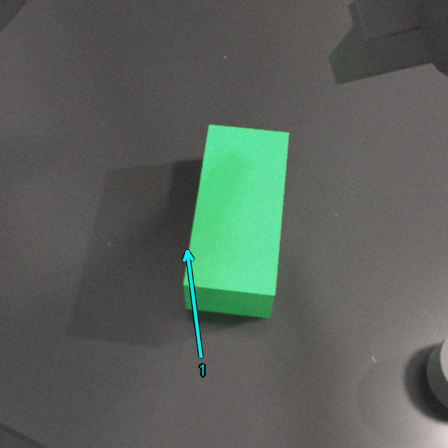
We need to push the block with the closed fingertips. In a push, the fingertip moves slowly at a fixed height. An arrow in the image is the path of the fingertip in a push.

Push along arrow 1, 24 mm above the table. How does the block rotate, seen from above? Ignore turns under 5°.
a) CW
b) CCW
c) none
a
